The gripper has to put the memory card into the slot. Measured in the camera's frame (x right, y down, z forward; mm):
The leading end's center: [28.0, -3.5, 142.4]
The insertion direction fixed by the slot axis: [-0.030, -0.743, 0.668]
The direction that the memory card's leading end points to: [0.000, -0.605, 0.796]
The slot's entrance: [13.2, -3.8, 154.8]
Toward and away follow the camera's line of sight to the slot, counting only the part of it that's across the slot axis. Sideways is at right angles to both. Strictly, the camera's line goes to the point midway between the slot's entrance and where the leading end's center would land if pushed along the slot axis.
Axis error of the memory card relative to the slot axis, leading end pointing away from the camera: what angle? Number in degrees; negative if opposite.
11

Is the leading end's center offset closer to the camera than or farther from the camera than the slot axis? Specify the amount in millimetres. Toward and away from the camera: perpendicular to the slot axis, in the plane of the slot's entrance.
Closer, 5.7 mm

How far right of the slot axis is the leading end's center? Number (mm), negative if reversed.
16.1
